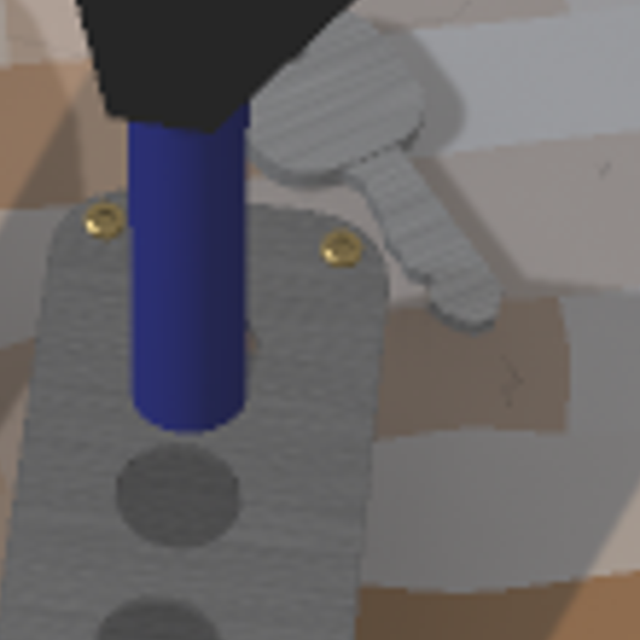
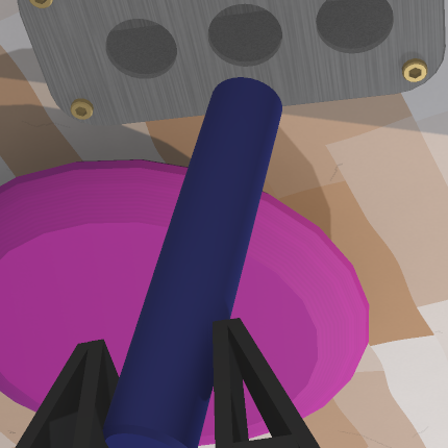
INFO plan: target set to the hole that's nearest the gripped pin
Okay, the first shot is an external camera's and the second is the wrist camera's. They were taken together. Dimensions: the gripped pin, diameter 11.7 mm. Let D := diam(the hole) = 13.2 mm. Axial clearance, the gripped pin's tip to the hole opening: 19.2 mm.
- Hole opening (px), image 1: (178, 495)
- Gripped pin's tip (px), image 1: (189, 398)
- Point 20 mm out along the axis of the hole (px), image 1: (191, 382)
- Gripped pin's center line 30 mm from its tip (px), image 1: (188, 176)
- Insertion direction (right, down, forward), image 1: [-0.07, 0.61, 0.79]
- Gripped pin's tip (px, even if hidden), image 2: (247, 101)
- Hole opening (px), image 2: (244, 36)
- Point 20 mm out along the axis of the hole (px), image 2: (239, 105)
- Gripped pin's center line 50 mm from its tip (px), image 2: (169, 370)
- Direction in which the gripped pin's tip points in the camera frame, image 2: [0.25, -0.74, 0.62]
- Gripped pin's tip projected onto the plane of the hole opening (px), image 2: (252, 34)
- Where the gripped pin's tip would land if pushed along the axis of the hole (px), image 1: (177, 506)
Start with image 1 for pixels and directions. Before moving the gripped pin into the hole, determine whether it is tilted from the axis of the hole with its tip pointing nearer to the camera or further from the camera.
Nearer
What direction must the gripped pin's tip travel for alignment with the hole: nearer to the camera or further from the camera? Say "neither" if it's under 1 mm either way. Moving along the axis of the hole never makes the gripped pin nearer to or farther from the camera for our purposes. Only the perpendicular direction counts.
Further
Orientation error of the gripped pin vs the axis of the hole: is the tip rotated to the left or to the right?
Right
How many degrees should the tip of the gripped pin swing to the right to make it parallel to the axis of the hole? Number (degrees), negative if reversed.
-5
